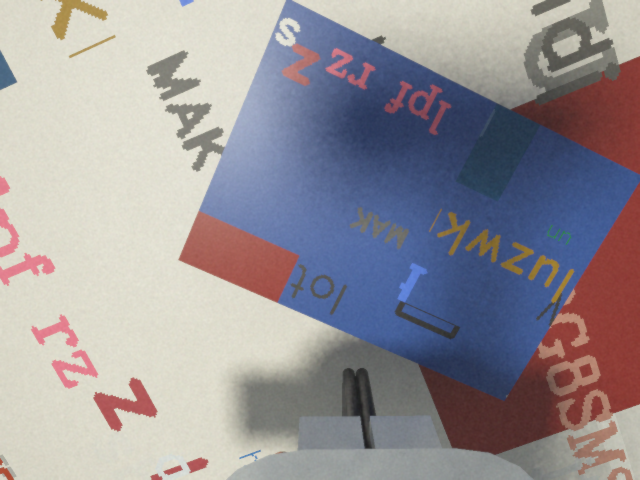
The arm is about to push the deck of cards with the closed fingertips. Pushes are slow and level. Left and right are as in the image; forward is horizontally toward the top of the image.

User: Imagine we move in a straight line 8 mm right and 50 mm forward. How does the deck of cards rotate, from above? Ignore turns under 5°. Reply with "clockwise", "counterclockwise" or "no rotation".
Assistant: no rotation
